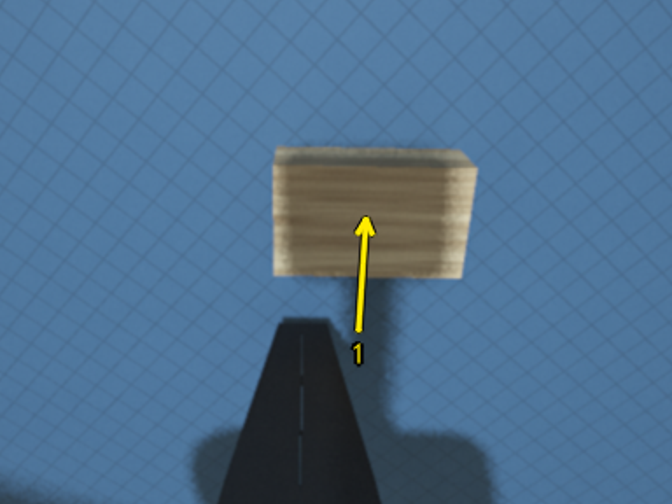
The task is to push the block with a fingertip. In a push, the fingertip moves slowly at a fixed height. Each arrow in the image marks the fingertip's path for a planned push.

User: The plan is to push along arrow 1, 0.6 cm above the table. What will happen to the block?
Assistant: It slides along with almost no turn.
